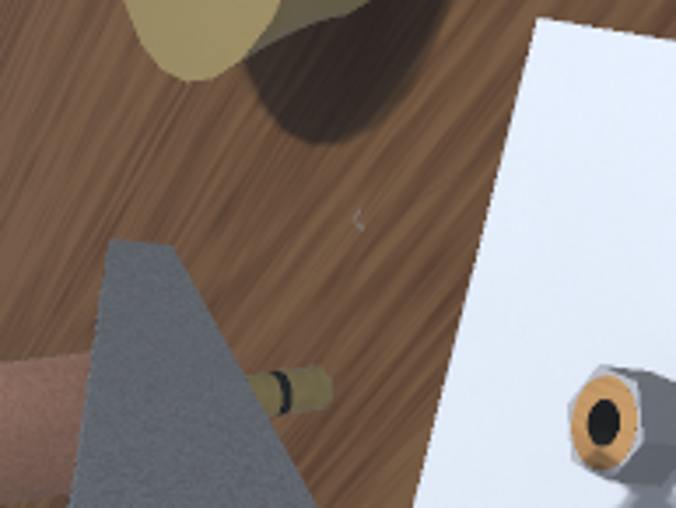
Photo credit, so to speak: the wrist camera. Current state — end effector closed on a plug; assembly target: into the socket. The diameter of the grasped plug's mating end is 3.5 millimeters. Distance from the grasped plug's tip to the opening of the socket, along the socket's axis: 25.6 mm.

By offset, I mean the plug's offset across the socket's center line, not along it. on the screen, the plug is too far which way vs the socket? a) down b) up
b

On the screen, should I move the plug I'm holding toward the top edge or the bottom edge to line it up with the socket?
bottom

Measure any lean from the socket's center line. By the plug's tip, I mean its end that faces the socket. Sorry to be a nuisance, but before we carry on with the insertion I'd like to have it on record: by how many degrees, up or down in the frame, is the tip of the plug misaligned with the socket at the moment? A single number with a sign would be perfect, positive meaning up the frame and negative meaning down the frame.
+12°

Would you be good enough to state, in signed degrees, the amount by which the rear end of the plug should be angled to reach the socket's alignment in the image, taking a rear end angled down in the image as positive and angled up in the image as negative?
-12°

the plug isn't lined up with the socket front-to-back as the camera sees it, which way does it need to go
forward, toward the camera

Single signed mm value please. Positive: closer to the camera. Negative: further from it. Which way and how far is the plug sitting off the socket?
-3.8
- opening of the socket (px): [603, 422]
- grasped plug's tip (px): [325, 386]
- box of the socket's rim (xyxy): [587, 399, 620, 446]
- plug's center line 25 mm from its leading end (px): [42, 427]
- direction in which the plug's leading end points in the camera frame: [0.90, -0.12, 0.43]
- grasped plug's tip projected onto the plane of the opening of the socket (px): [574, 412]
